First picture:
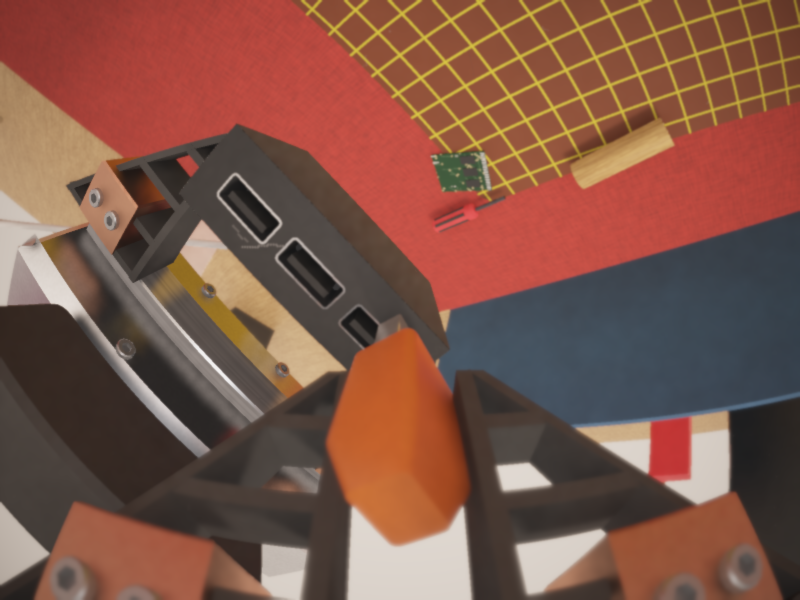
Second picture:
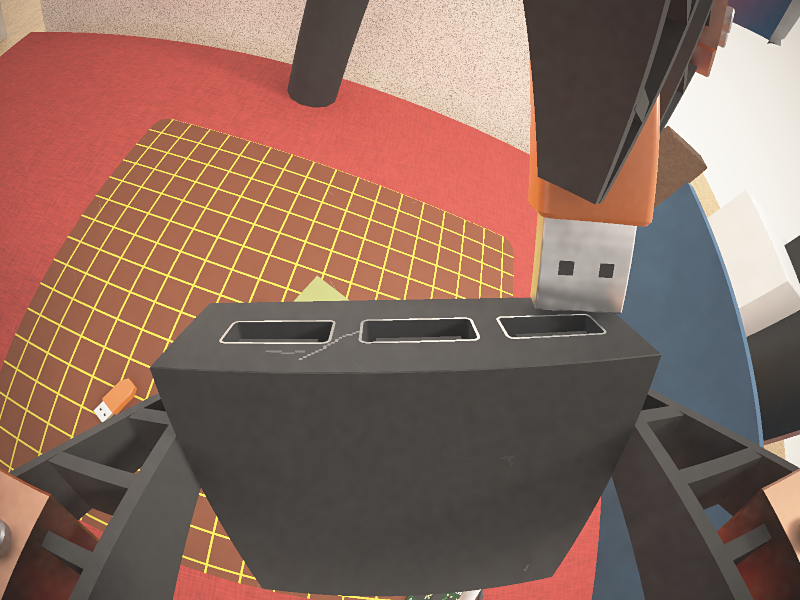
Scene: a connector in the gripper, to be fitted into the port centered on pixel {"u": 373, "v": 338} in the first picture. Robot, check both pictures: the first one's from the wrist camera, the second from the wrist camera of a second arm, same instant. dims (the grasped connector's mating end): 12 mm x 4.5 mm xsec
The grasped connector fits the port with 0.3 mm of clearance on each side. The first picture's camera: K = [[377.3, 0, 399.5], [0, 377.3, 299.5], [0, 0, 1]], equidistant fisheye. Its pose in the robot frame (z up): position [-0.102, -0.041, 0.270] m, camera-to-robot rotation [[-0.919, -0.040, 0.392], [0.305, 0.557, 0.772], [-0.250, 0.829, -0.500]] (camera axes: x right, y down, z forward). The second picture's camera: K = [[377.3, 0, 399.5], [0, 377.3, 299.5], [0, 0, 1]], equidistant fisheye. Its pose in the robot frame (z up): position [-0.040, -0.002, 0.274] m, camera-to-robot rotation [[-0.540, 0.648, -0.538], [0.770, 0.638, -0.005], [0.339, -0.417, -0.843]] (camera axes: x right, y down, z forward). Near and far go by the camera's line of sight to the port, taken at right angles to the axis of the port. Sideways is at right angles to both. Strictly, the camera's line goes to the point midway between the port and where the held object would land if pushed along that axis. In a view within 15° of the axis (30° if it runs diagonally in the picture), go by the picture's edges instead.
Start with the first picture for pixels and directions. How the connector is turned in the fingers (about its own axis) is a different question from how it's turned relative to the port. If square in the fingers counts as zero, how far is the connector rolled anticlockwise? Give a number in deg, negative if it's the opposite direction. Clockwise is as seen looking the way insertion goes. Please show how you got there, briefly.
Across its tip, its midline runs from (394, 352) to (416, 341)
Square in the fingers, that would run from (393, 346) to (418, 347)
So it's rolled about 29° anticlockwise
=> 29

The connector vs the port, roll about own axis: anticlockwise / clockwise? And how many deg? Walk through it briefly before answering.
Across its tip, its midline runs from (394, 352) to (416, 341)
Matched to the port, that would run from (396, 354) to (415, 339)
So it's rolled about 13° clockwise
=> 13° clockwise

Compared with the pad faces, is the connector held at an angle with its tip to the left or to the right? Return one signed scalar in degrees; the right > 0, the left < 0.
2

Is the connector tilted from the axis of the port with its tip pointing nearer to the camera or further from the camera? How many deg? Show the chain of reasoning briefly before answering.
If it were straight, the connector would be seen about 23° from end-on
It's seen about 23° from end-on
Its tail end leans 23 - 23 = 0°
=> 0°

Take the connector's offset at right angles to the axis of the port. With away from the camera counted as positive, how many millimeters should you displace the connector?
-0.7 mm

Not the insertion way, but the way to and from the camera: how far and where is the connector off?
0.7 mm too far from the camera

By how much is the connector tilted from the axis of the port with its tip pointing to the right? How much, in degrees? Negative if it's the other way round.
1
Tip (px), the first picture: (405, 346)
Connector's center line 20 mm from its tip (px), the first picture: (403, 405)
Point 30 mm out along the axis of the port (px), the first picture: (353, 440)
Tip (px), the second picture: (575, 305)
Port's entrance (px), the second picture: (552, 325)
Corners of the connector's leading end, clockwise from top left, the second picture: (529, 296), (611, 300), (622, 314), (534, 310)
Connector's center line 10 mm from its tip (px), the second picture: (586, 230)
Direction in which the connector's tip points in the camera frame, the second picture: [0.03, 0.92, 0.40]
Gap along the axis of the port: 1.0 mm
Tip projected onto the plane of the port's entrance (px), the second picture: (574, 312)
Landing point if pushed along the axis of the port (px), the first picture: (405, 344)
